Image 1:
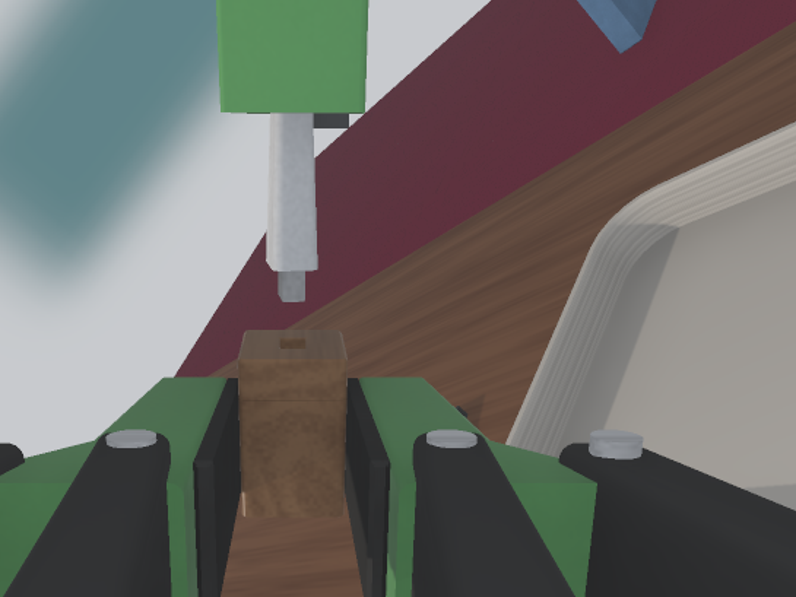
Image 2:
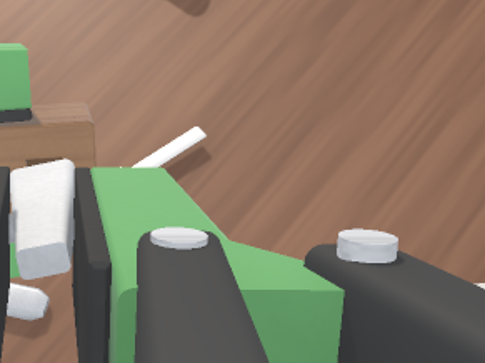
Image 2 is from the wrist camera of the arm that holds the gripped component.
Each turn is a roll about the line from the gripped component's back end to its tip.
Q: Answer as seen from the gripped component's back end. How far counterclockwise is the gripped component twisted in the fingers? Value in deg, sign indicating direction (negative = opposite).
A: 13
